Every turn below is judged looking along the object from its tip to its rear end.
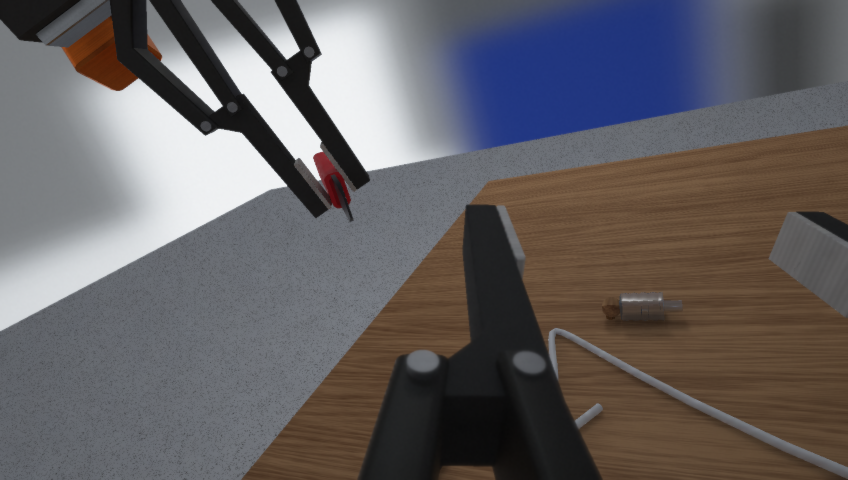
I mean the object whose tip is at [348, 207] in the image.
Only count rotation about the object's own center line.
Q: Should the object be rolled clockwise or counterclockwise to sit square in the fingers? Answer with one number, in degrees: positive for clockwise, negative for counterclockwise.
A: -17.9
